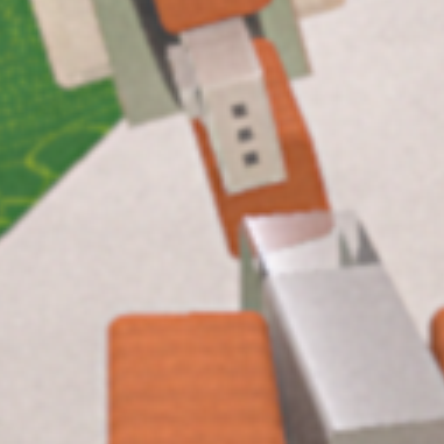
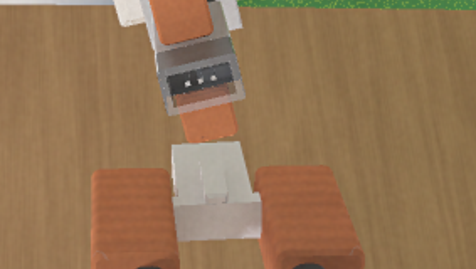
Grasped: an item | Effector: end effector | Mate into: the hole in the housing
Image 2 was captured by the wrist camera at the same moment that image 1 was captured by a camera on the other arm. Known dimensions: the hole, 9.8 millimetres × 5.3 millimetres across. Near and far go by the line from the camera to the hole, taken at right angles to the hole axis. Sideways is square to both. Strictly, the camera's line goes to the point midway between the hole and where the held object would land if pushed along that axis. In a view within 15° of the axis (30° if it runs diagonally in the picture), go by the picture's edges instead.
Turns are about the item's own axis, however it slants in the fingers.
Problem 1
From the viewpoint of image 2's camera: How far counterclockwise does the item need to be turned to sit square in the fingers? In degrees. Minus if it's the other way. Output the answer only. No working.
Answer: -2
